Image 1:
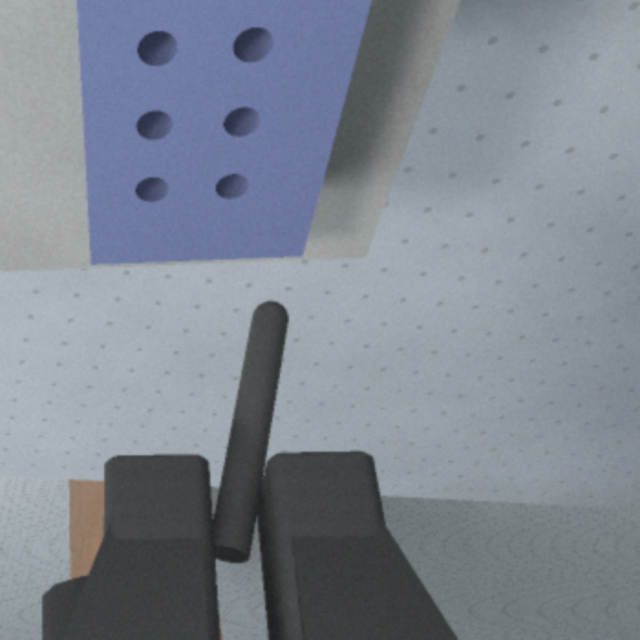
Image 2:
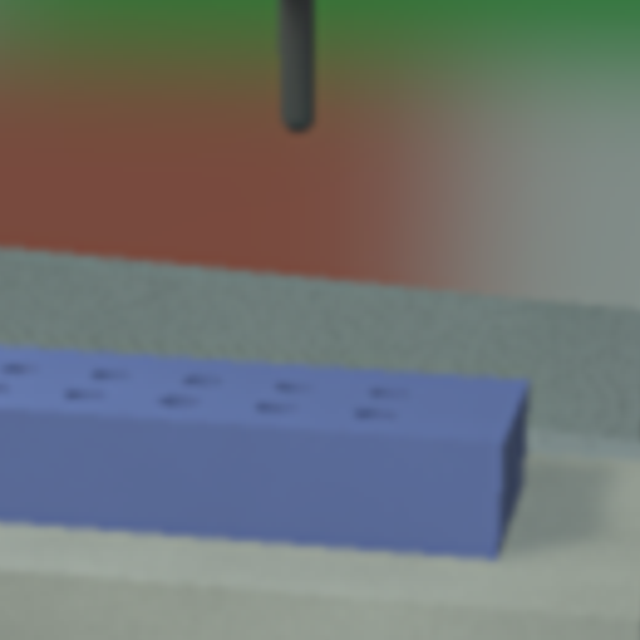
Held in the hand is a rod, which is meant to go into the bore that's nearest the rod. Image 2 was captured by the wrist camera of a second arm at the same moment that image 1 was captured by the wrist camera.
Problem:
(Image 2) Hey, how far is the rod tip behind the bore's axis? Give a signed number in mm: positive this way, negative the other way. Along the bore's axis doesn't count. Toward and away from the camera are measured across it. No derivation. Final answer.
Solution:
0.0
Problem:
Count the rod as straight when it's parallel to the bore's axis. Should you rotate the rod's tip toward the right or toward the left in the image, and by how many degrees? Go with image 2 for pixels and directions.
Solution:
Toward the left, 2°
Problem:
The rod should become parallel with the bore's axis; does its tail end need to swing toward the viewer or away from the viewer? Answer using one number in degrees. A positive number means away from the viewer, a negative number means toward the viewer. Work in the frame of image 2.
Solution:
15
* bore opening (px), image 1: [241, 122]
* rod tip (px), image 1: [272, 305]
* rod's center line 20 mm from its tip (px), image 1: [245, 459]
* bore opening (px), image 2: [295, 387]
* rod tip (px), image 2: [298, 131]
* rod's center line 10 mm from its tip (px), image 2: [297, 48]
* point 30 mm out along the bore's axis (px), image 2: [301, 134]
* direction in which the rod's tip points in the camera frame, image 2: [-0.01, 0.85, 0.53]
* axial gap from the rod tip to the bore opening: 30.2 mm
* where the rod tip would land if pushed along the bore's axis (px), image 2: [293, 387]
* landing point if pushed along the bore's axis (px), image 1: [241, 120]
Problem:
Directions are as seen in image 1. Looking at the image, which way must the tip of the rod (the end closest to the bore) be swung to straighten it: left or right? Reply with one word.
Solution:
left
